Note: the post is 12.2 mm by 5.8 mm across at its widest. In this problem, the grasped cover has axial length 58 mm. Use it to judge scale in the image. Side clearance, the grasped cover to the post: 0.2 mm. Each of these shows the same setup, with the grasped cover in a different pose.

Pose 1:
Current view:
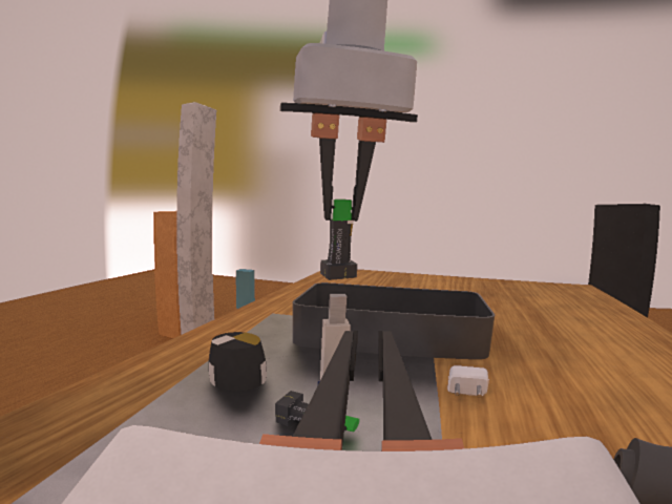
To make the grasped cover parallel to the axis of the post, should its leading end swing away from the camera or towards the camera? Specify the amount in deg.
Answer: 0°

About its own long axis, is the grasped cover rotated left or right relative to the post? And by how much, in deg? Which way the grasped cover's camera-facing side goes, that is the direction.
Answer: 13° right

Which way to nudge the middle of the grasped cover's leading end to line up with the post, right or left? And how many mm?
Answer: 1.0 mm right
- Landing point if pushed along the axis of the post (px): (337, 293)
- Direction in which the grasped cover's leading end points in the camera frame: [-0.06, 0.97, 0.25]
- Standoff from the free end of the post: 14.5 mm

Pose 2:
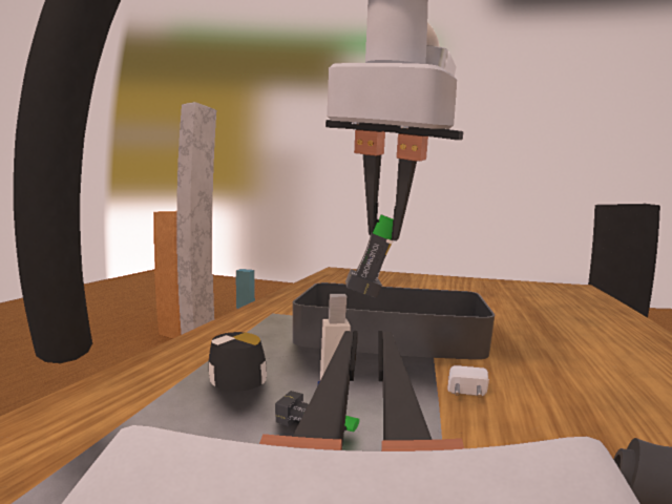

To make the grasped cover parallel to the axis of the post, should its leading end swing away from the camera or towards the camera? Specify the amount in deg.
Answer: 4° away

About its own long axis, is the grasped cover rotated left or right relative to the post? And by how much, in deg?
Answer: 10° left

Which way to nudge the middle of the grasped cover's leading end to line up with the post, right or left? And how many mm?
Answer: 16.7 mm left
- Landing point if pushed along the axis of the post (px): (360, 298)
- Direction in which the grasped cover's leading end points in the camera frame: [-0.35, 0.92, 0.18]
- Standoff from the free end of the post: 6.9 mm

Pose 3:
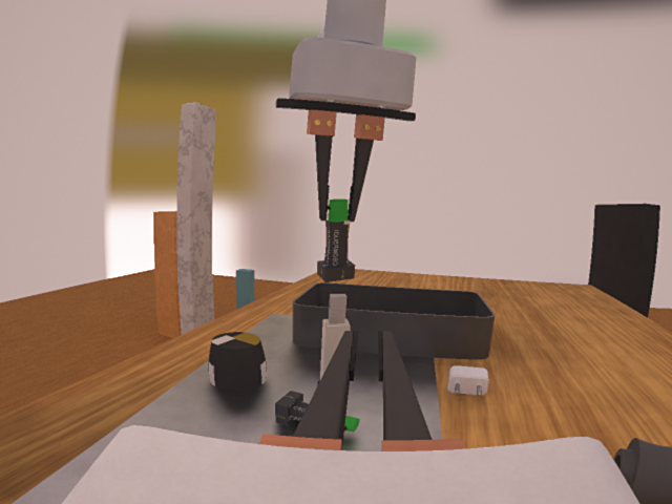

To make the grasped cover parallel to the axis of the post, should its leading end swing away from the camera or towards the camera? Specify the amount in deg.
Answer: 4° towards

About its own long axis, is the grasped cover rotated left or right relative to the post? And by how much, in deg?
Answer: 13° right

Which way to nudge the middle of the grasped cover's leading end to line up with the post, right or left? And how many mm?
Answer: 2.9 mm right
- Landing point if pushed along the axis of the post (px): (334, 295)
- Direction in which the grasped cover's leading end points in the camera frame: [-0.04, 0.95, 0.32]
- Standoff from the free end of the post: 15.5 mm

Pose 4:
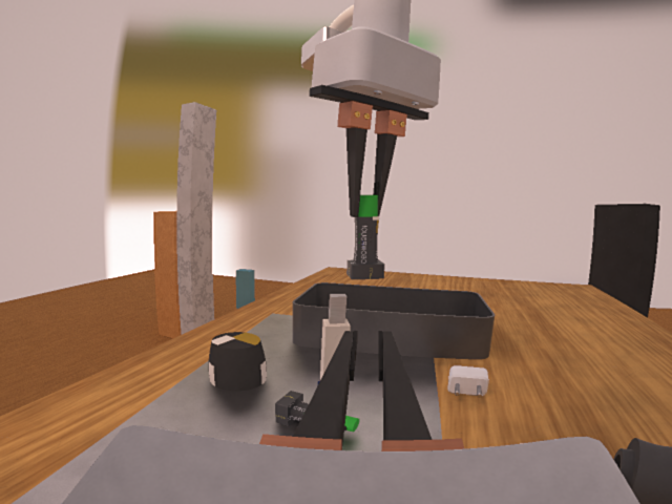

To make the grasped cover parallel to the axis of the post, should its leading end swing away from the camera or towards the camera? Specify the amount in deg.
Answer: 4° away

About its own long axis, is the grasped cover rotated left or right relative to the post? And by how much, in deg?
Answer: 1° left

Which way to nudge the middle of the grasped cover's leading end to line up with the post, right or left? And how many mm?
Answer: 18.9 mm left
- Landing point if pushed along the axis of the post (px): (362, 303)
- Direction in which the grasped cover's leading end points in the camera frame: [-0.01, 0.98, 0.18]
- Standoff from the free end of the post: 20.7 mm

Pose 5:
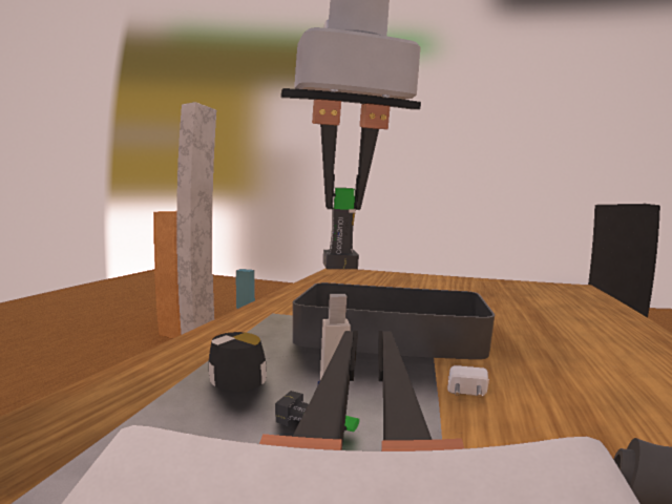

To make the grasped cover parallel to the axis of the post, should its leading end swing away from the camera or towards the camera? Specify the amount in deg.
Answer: 0°

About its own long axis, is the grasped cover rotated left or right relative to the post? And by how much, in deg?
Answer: 0°

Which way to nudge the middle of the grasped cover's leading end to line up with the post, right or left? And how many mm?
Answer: 0.0 mm
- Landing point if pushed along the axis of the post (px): (338, 295)
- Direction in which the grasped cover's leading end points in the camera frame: [-0.06, 0.97, 0.25]
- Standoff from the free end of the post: 23.6 mm

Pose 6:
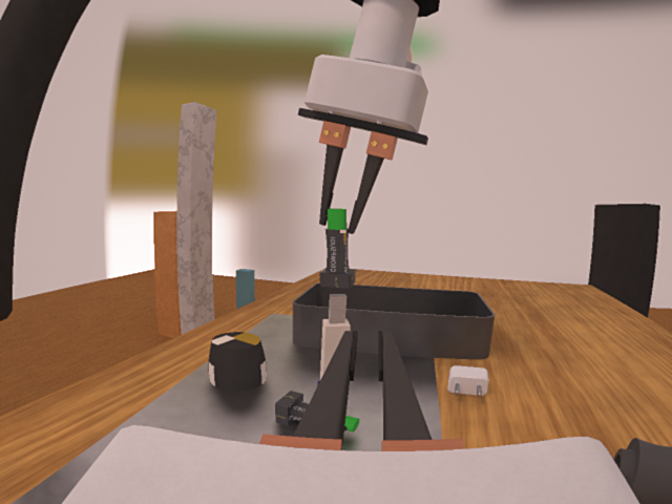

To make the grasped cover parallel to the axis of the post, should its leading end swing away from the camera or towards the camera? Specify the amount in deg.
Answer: 2° away

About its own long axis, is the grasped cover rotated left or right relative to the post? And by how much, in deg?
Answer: 30° left

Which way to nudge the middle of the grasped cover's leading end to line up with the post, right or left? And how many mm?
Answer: 0.8 mm right
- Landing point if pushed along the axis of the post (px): (337, 292)
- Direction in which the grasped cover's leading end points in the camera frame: [0.01, 0.98, 0.21]
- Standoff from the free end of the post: 7.1 mm

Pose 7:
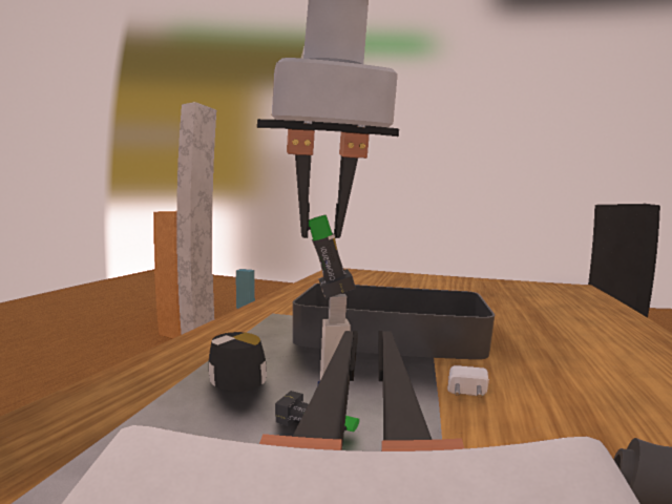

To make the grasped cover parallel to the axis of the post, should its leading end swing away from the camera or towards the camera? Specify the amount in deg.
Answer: 4° towards

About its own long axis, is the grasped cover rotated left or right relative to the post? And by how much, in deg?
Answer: 0°

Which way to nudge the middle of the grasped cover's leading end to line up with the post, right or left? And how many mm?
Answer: 0.1 mm left
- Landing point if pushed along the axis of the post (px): (338, 295)
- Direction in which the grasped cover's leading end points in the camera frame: [0.27, 0.91, 0.30]
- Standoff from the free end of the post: 4.7 mm

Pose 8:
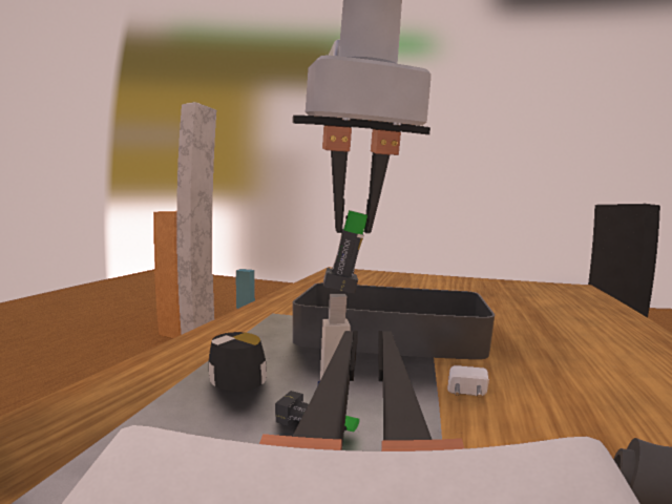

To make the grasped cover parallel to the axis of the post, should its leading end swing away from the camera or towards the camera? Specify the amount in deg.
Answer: 4° away

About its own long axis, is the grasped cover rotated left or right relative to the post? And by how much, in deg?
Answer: 10° left

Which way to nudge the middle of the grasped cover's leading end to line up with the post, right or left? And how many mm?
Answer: 0.0 mm
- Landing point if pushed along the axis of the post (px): (338, 295)
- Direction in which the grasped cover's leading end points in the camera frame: [-0.24, 0.95, 0.19]
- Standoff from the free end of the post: 7.0 mm
